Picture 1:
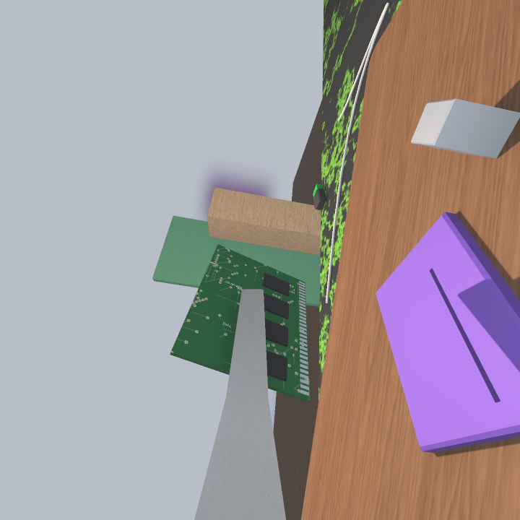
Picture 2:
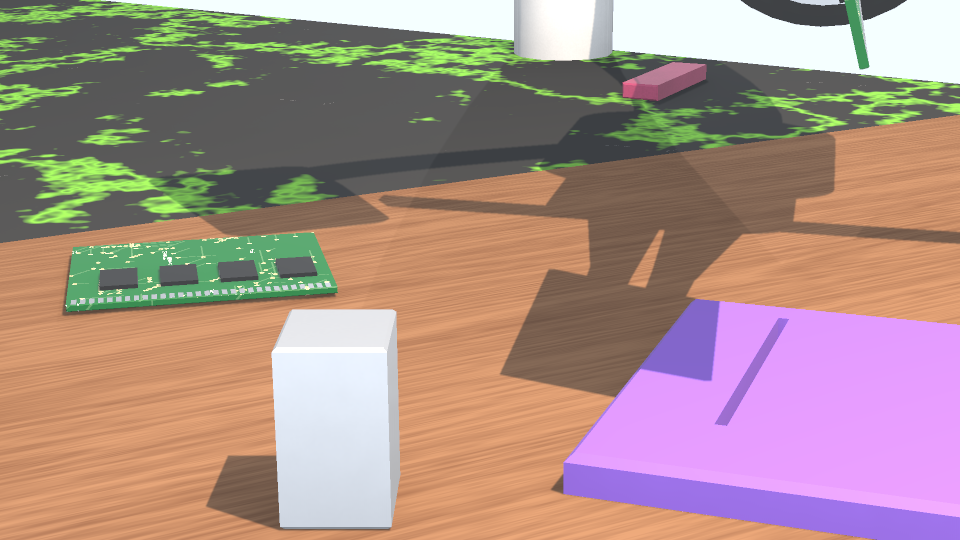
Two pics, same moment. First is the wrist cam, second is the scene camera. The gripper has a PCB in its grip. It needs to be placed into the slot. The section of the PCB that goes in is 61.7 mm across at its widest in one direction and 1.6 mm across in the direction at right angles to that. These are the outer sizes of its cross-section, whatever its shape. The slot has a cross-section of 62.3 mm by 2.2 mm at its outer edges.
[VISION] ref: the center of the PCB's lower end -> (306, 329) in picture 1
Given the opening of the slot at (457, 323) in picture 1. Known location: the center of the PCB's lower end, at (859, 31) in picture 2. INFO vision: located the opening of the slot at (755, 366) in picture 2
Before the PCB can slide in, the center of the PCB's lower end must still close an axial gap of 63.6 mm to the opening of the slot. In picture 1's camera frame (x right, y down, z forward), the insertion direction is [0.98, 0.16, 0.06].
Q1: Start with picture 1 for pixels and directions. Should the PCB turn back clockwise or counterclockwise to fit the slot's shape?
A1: clockwise
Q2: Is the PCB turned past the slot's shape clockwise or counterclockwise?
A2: counterclockwise
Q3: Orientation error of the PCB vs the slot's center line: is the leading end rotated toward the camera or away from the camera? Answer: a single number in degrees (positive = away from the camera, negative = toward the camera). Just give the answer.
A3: 9
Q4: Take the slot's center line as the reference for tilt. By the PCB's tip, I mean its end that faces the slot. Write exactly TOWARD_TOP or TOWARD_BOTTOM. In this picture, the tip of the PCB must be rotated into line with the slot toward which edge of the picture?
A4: TOWARD_TOP
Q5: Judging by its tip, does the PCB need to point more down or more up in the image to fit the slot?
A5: up
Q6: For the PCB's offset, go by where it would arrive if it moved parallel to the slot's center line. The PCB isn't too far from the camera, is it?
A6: Yes, it is.
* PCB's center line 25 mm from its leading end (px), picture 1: (255, 309)
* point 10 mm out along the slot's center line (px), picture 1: (436, 319)
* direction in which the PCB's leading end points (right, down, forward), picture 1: [0.90, 0.40, 0.17]
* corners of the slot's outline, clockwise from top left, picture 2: (778, 318), (788, 319), (727, 424), (714, 423)
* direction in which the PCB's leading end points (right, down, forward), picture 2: [0.28, 0.92, 0.28]
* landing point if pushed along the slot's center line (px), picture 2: (839, 366)
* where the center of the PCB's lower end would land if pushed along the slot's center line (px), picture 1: (439, 349)
